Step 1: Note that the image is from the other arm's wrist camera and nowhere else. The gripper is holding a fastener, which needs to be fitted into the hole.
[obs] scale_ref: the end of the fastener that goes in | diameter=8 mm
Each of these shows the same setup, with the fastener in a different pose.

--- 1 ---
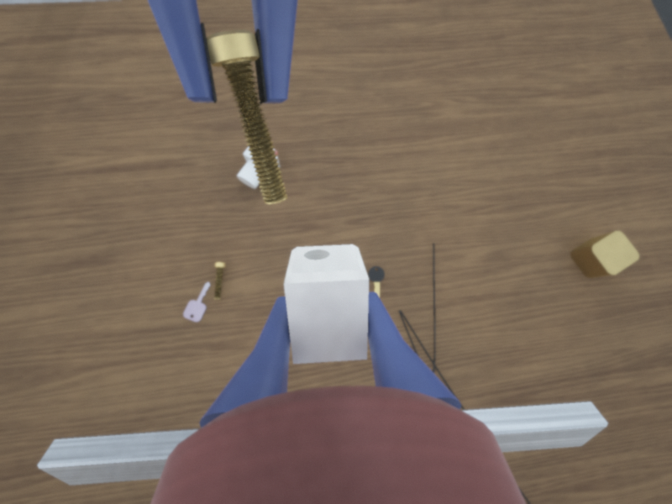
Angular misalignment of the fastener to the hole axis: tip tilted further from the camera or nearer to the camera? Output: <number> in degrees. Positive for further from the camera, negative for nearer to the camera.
6
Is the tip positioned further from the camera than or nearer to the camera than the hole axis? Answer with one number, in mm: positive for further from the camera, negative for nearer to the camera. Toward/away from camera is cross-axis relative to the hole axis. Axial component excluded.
2
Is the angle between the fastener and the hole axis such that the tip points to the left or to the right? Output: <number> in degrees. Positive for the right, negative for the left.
9
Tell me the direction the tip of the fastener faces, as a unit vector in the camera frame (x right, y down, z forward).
[0.16, 0.85, 0.50]

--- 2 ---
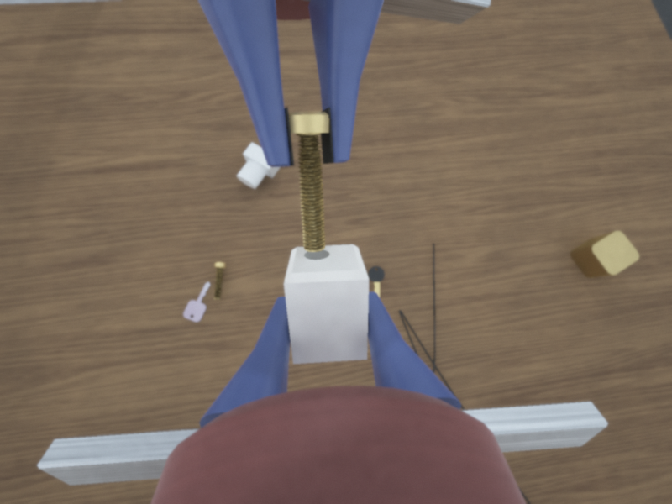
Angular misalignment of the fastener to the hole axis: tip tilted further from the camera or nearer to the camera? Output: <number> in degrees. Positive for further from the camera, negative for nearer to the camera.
0
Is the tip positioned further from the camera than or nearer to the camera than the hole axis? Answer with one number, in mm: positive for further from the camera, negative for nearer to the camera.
2
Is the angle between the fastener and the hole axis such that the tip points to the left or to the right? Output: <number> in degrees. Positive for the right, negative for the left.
-1
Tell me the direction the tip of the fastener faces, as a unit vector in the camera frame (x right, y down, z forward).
[0.02, 0.92, 0.40]

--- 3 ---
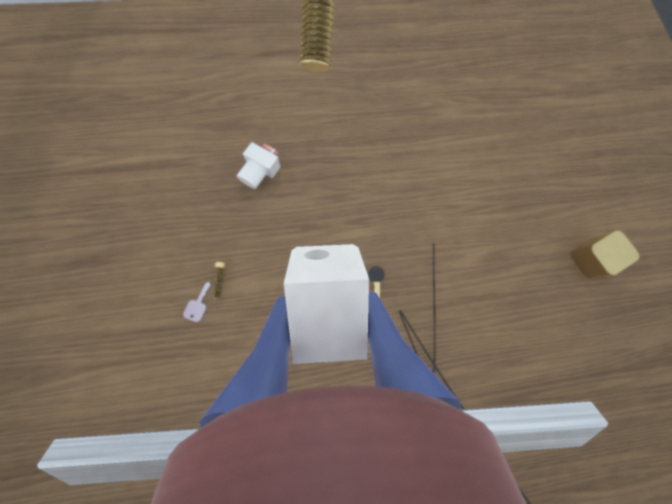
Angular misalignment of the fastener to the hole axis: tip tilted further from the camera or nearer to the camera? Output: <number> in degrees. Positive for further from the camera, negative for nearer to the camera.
-4
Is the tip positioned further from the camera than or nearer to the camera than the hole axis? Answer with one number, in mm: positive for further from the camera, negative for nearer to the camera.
-6
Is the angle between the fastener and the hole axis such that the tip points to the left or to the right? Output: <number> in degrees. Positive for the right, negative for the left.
-7
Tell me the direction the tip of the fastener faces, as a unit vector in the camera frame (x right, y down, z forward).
[-0.09, 0.94, 0.32]
